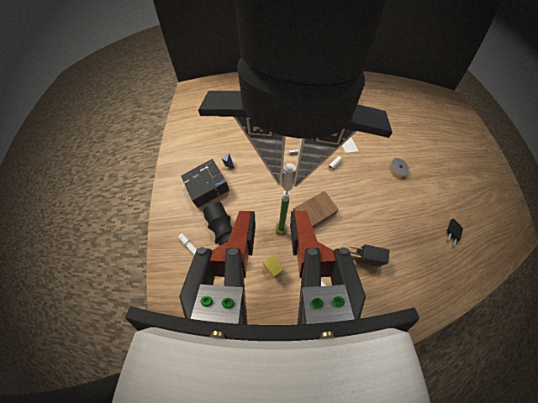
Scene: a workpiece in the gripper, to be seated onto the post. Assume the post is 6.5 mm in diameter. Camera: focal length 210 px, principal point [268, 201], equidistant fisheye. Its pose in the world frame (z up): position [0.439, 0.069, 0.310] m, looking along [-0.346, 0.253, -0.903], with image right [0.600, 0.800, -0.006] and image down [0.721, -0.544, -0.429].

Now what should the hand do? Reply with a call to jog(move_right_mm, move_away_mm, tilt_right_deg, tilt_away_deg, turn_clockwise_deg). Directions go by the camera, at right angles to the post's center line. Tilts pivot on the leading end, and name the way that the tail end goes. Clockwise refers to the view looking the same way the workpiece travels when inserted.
jog(0.0, -0.1, 1, -2, 0)
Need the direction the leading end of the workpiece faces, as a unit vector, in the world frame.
[0.03, -0.02, -1.00]
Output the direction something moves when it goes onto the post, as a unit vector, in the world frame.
[0.00, 0.00, -1.00]
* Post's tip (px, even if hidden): [287, 189]
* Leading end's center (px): [287, 186]
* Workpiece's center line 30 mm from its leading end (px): [289, 168]
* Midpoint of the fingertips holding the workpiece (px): [287, 180]
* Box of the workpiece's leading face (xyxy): [282, 182, 292, 191]
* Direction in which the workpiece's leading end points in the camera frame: [0.01, 0.46, 0.89]
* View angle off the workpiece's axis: 32°
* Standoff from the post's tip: 5.9 mm
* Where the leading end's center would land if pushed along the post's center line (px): [287, 189]
